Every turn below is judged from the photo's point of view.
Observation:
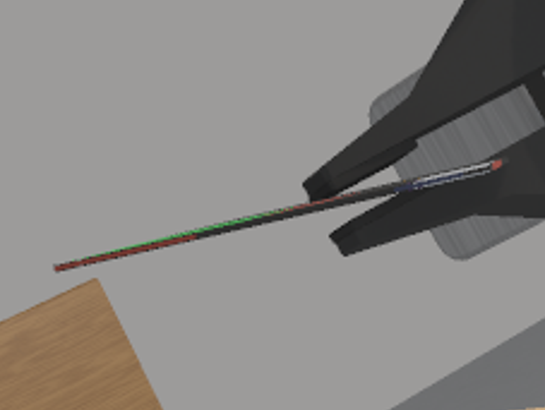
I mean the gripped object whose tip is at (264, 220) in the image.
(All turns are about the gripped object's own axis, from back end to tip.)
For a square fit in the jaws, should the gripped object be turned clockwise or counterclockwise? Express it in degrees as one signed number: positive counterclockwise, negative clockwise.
17
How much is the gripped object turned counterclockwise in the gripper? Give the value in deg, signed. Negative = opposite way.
-17
